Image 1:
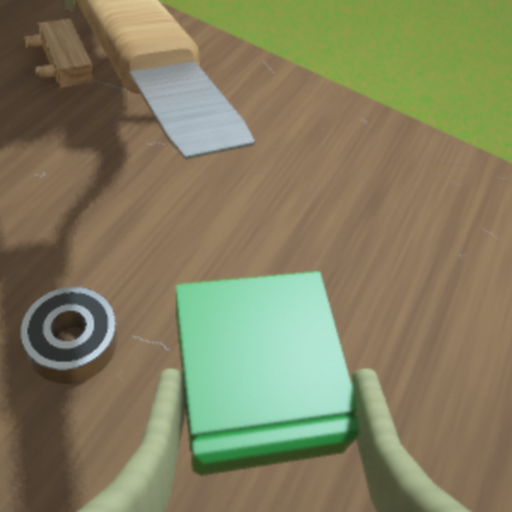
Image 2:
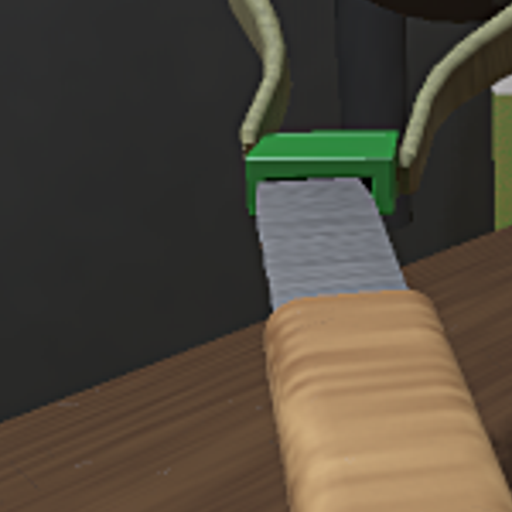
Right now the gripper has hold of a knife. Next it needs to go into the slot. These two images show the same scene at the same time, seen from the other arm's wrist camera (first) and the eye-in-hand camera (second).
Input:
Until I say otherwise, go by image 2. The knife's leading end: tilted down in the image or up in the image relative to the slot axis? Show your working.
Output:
Leading end at [308, 182]
50 mm back along its center line: [364, 382]
If it were straight, that would be at [258, 277]
The difference has a component of 114.0 px down in the image
At about 8.81 px/mm, that's 114.0 / 8.81 = 12.9 mm
Its tail end leans asin(12.9 / 50) = 15° that way, so its leading end points up in the image
Answer: Up

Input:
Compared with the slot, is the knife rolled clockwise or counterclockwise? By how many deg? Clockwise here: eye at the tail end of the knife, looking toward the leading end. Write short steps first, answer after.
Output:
Across its leading end, its midline runs from [257, 185] to [357, 179]
Matched to the slot, that would run from [257, 186] to [357, 178]
So it's rolled about 1° clockwise
Answer: 1° clockwise

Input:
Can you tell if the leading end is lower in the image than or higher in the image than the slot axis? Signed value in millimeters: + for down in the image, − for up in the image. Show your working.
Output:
Leading end at [308, 182], slot at [320, 187]
Gap along the axis ≈ 28.4 mm
Pushed straight in, it lands at [325, 149]
Its miss has a component of 37.9 px up in the image
Scale that way ≈ 5.79 px/mm
Offset = 37.9 / 5.79 = 6.5 mm
Answer: -6.5

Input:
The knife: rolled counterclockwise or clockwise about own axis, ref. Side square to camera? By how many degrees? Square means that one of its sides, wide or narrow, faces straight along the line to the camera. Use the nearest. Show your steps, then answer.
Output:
Across its leading end, its midline runs from [257, 185] to [357, 179]
Square to the camera, that would run from [259, 195] to [356, 169]
So it's rolled about 13° clockwise
Answer: 13° clockwise

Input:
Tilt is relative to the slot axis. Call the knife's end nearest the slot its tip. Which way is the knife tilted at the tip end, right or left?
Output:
Left

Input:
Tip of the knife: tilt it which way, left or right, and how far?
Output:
12° to the right
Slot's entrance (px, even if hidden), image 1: [246, 290]
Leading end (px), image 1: [220, 150]
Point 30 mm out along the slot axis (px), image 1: [222, 165]
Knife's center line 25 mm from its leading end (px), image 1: [181, 95]
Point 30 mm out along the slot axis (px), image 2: [300, 228]
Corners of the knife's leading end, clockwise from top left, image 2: [257, 183], [357, 176], [357, 181], [257, 187]
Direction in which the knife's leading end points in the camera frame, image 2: [-0.22, -0.53, 0.82]
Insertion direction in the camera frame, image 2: [-0.01, -0.30, 0.95]
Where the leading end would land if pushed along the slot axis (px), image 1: [243, 272]
